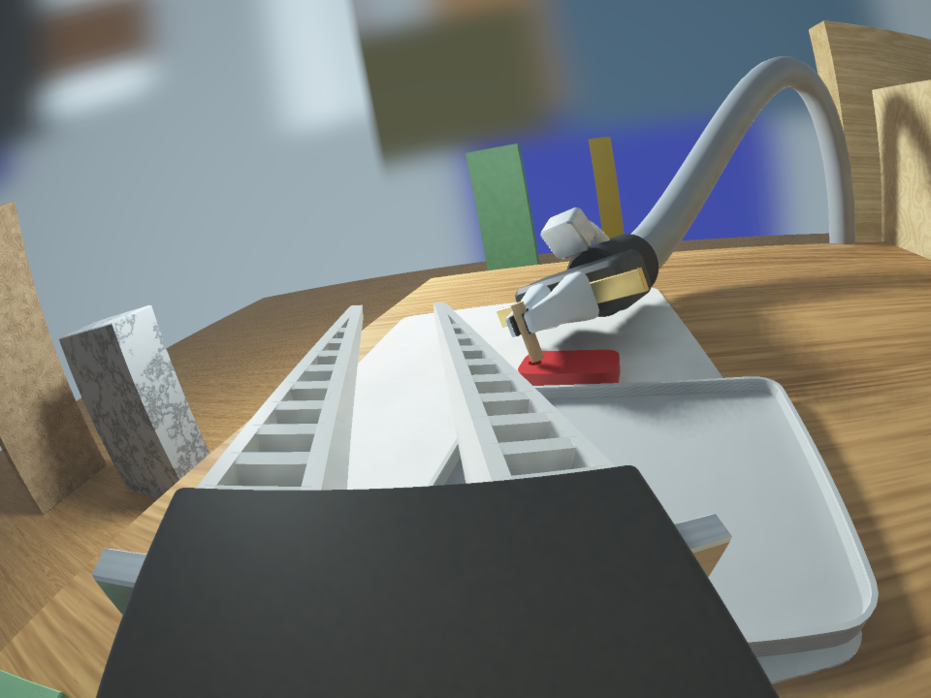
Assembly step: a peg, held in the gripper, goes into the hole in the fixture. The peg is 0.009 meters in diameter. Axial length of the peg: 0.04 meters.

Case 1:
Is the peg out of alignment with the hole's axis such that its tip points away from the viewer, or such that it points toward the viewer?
Toward
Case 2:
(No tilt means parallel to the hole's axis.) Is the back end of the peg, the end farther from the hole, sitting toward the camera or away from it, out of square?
Away from it
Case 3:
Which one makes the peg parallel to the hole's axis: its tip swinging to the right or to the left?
Left
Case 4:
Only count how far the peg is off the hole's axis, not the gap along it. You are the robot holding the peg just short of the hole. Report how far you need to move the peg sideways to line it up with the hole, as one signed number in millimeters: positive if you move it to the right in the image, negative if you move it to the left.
-2.1 mm
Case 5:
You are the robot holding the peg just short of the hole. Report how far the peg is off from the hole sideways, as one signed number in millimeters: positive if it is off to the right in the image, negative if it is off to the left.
+2.1 mm
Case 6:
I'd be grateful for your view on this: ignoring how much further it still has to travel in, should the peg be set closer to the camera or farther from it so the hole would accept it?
farther
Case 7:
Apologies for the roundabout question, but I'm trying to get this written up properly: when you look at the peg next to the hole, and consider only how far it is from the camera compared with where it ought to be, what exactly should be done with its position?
Move it farther from the camera
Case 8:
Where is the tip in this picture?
[537, 359]
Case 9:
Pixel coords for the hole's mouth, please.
[535, 362]
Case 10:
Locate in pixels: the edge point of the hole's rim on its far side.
[534, 359]
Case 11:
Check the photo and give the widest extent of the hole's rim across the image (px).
14 px
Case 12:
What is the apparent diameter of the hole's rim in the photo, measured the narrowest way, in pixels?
6 px
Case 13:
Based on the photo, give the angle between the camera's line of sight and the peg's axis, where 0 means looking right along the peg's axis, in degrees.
78°
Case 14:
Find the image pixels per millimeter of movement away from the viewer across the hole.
0.6
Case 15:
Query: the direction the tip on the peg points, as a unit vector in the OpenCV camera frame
[0.37, 0.92, 0.13]
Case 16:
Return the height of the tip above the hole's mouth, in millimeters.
3.6 mm
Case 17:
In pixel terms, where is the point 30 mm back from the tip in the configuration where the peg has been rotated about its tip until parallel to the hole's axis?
[531, 316]
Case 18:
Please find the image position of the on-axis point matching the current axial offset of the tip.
[534, 357]
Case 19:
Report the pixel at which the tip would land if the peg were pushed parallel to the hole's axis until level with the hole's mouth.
[538, 364]
